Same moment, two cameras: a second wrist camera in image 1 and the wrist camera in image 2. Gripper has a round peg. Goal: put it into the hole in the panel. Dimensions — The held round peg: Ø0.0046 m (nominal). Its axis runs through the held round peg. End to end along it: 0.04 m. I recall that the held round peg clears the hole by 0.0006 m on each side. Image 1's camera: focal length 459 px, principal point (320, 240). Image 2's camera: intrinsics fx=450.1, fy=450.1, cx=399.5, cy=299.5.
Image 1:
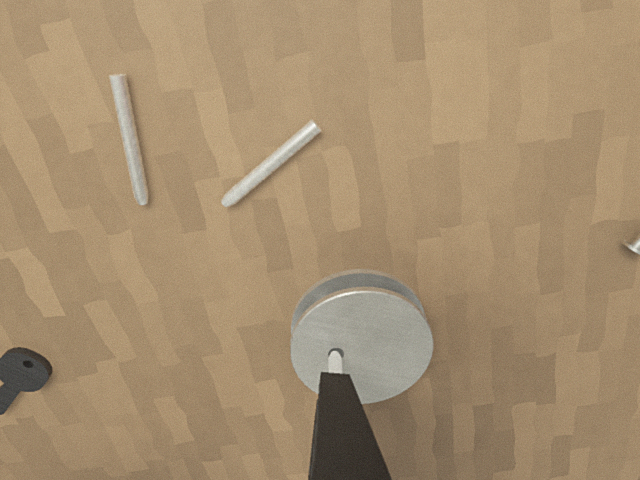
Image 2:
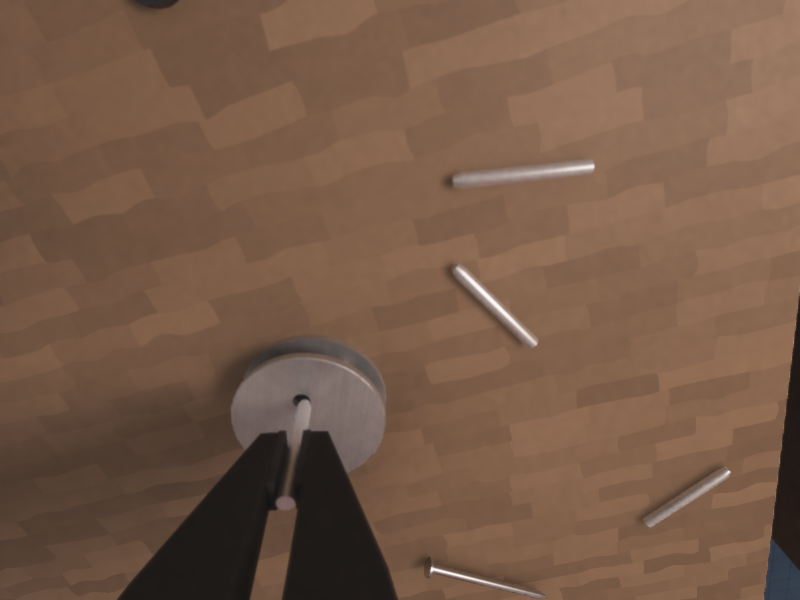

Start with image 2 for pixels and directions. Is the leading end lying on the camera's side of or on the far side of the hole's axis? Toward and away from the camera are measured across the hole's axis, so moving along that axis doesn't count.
camera's side
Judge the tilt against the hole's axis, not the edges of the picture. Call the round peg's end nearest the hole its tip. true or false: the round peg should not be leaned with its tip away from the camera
true
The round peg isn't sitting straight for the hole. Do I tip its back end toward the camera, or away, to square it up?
Away
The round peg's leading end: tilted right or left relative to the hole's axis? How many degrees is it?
left, 2.5°
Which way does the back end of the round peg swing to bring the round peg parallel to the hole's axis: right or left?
left
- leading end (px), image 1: (334, 354)
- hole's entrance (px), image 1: (336, 354)
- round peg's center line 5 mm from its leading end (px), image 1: (335, 363)
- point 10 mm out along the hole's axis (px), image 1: (337, 373)
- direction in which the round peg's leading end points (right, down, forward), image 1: [0.00, -0.40, 0.92]
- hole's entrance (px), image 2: (301, 401)
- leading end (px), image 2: (304, 403)
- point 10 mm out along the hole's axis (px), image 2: (295, 421)
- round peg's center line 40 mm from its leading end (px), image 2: (285, 503)
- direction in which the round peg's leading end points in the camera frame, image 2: [-0.08, -0.40, 0.91]
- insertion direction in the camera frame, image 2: [-0.02, -0.43, 0.90]
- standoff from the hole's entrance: 1.8 mm
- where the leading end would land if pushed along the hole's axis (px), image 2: (305, 399)
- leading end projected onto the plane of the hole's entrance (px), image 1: (334, 350)
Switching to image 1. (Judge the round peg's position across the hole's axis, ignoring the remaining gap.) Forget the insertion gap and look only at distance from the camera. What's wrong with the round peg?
Too close to the camera.
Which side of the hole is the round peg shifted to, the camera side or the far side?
The camera side, 1.6 mm.
